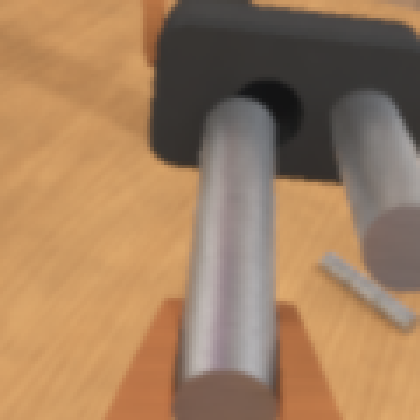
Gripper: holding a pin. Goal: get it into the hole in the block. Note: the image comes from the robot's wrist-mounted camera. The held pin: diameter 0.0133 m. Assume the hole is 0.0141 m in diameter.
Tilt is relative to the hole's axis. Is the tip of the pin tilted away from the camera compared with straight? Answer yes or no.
no
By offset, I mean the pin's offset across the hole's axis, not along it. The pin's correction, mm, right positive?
5.2 mm
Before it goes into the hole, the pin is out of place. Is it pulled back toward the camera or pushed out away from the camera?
Pushed out
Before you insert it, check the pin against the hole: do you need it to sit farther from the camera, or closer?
Closer
